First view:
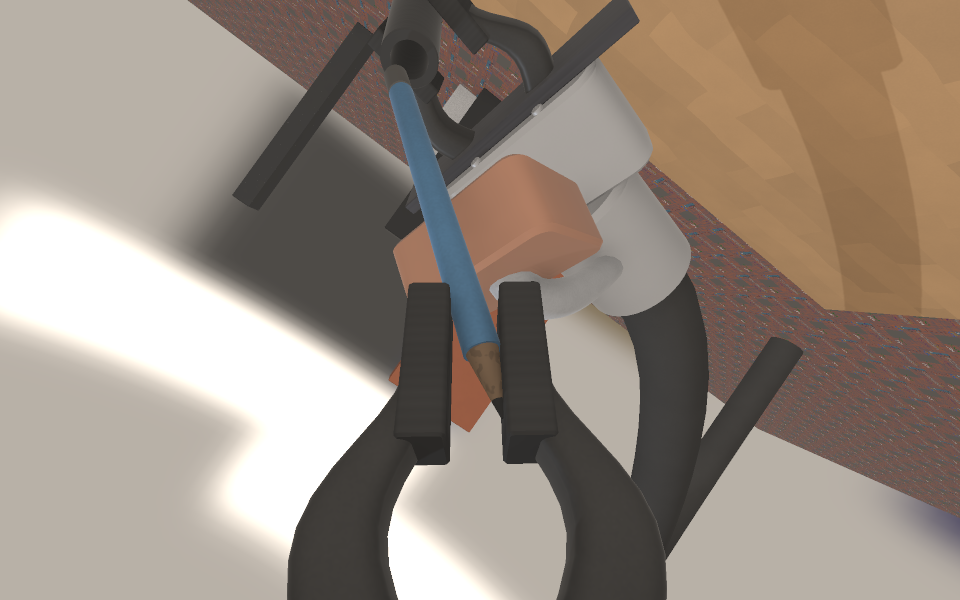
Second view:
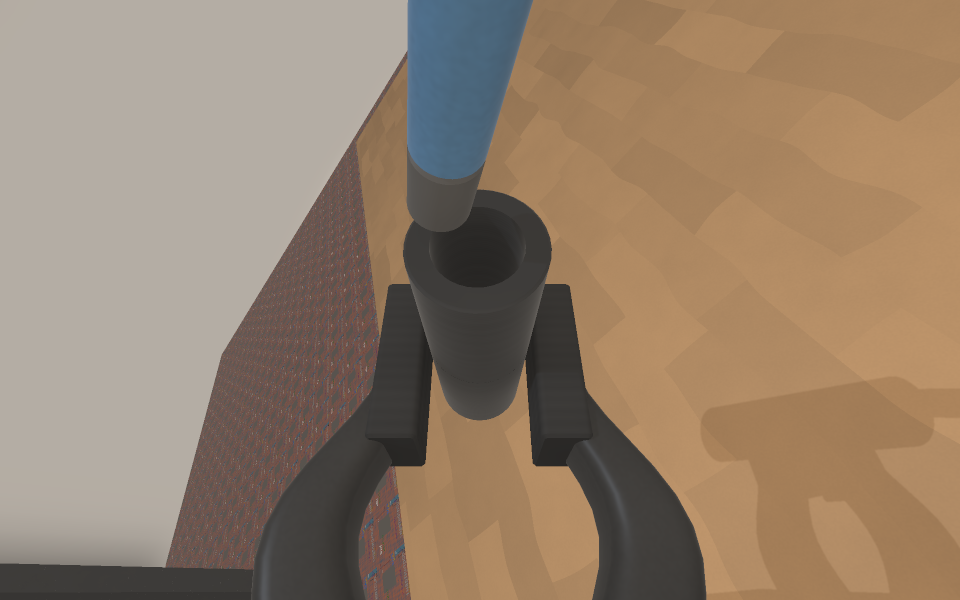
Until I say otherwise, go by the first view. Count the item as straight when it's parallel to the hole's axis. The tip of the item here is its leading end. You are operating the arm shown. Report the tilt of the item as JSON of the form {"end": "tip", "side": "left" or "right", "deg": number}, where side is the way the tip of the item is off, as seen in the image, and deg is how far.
{"end": "tip", "side": "left", "deg": 13.9}
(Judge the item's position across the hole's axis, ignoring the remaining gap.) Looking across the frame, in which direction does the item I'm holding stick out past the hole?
To the left.
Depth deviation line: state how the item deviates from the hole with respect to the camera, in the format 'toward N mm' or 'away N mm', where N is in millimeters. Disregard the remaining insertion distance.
away 3 mm
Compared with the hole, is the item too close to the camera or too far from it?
Too far
